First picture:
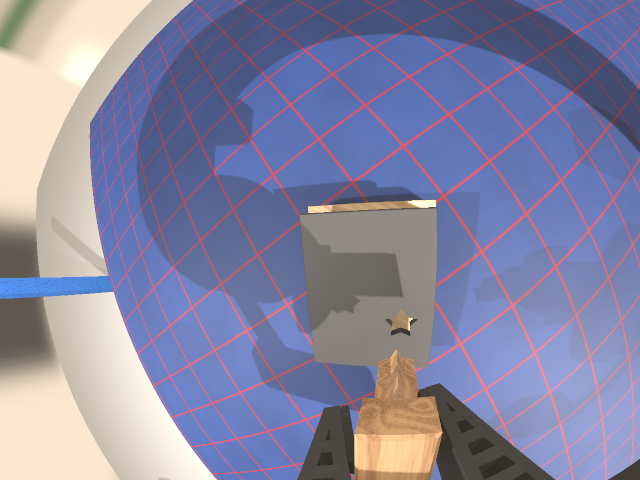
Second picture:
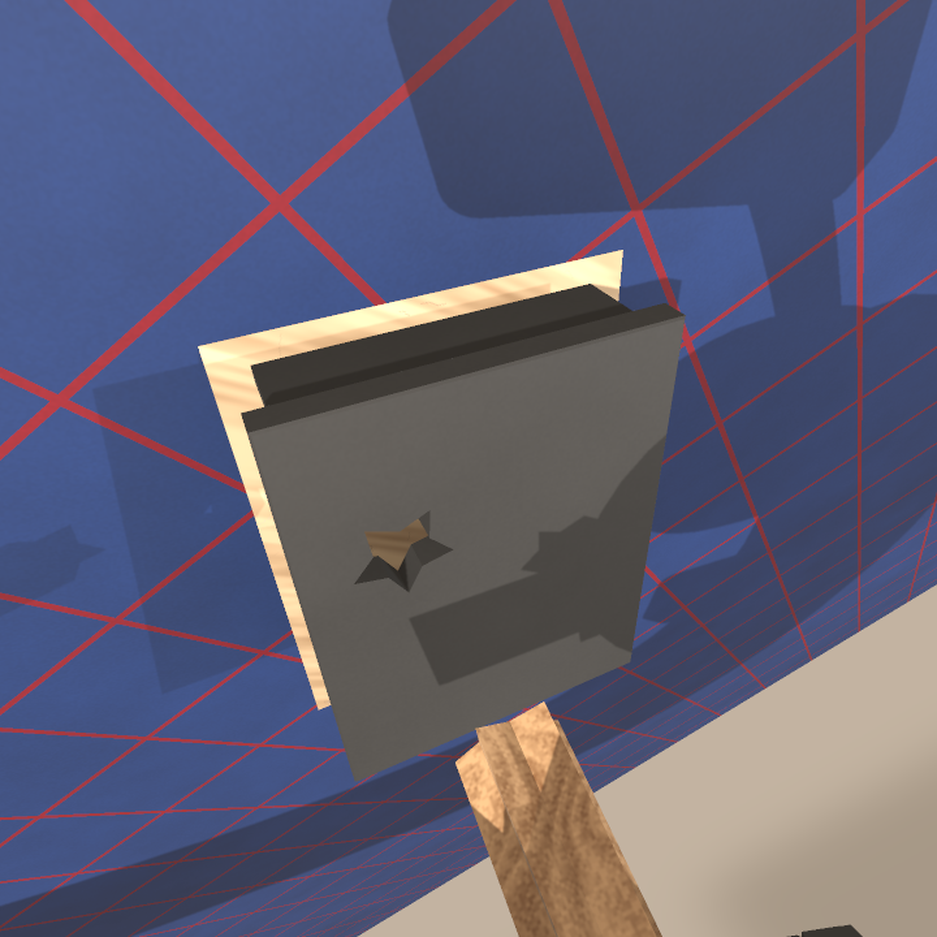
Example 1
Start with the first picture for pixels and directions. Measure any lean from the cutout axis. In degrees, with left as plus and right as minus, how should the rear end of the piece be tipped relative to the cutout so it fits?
+3°
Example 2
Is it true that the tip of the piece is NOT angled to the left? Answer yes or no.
no
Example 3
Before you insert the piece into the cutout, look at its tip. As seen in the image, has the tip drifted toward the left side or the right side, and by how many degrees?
The left side, 3 degrees
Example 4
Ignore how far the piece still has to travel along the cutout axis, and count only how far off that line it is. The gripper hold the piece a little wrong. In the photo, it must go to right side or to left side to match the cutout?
Right side
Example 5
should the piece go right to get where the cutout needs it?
yes
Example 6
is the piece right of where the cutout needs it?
no
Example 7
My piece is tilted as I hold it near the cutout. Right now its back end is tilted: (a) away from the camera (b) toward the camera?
b
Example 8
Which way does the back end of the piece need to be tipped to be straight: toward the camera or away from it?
The back end needs to be tipped away from the camera.
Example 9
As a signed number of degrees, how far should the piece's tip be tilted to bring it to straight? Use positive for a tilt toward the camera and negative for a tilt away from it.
+10°
